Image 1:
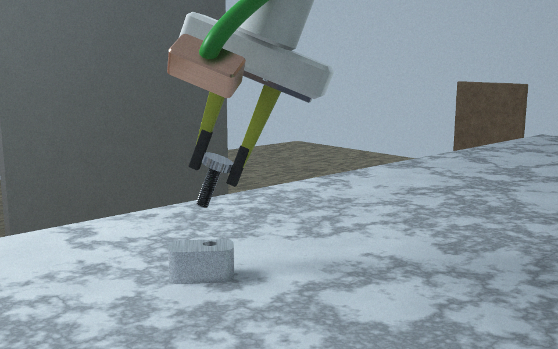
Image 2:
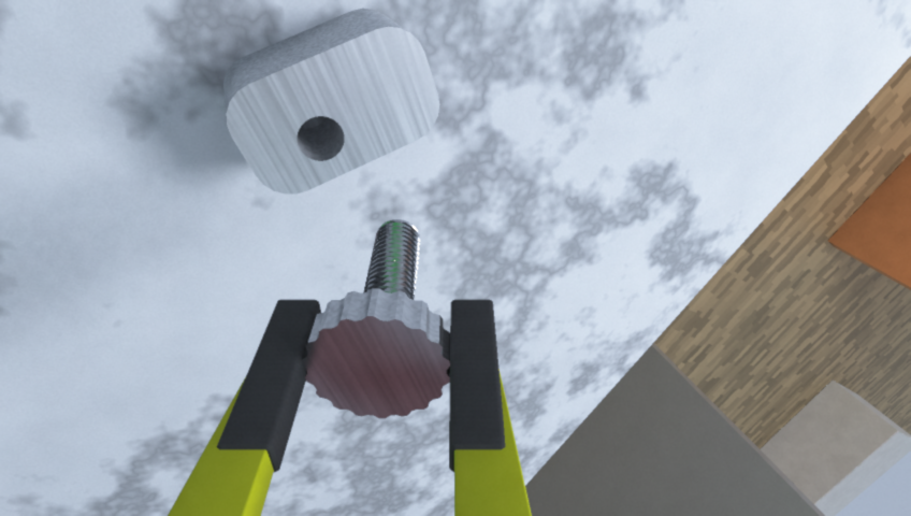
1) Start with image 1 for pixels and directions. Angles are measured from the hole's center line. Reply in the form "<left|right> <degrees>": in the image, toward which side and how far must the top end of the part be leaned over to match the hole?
left 21
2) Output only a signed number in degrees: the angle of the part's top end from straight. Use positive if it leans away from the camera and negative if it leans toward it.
-6
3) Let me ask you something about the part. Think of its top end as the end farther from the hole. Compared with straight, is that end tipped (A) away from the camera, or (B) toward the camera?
B
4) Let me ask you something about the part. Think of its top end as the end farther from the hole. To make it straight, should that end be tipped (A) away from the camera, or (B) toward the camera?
A
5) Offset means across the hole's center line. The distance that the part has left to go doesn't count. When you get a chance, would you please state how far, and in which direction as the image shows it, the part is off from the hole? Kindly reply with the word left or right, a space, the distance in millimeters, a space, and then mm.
left 6.7 mm
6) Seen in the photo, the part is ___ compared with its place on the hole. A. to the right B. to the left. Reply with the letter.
B
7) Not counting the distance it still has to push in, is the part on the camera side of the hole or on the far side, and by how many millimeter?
On the far side, 21.0 mm.
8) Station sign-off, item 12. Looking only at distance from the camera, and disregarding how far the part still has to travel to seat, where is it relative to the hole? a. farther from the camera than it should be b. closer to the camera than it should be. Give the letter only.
a
